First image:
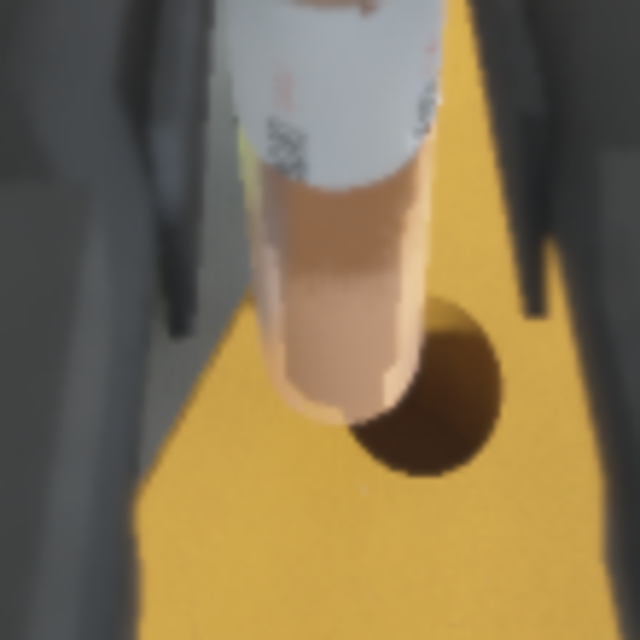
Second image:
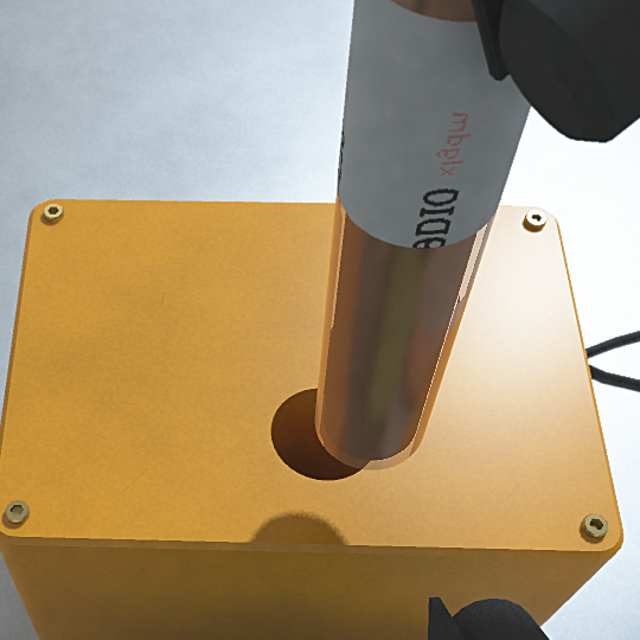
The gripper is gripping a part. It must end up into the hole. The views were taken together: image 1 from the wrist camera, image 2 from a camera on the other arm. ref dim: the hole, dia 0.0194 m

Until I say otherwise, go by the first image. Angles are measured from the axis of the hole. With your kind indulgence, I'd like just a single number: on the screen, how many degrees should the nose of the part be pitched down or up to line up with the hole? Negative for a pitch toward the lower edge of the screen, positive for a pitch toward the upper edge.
+5°
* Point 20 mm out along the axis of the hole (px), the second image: (339, 372)
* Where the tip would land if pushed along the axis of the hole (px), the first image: (339, 383)
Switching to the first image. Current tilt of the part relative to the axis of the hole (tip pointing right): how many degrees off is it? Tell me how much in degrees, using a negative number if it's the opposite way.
0
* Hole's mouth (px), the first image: (419, 382)
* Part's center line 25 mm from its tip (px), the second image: (386, 339)
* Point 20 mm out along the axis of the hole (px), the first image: (426, 331)
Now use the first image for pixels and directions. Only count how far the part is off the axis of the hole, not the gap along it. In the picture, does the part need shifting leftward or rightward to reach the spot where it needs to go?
It needs shifting rightward.
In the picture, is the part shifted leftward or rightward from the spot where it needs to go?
It's shifted leftward.
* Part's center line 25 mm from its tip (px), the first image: (338, 241)
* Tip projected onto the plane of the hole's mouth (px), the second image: (352, 473)
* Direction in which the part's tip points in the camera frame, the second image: [0.09, 0.44, 0.90]
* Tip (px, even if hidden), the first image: (339, 339)
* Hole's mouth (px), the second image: (324, 433)
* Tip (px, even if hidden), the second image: (369, 423)
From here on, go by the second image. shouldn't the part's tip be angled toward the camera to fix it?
yes
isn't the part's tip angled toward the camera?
no
